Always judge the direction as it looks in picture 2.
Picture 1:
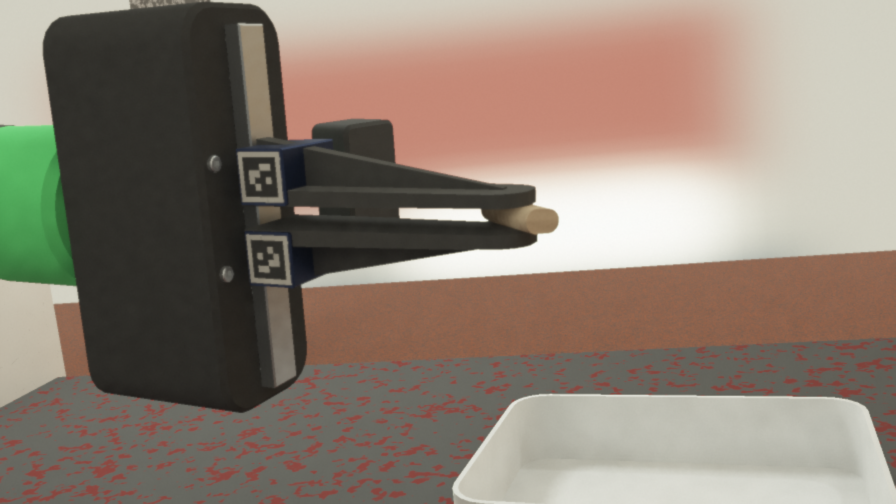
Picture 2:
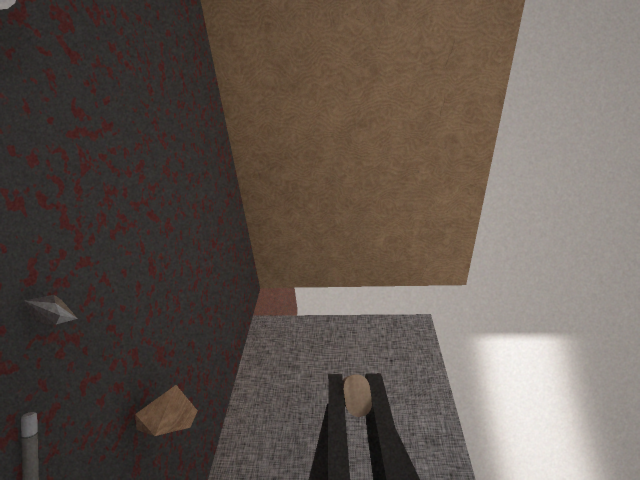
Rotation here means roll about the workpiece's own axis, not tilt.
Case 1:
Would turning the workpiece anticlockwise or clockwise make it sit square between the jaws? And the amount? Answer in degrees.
5° clockwise
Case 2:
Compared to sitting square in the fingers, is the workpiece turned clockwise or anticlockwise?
Anticlockwise
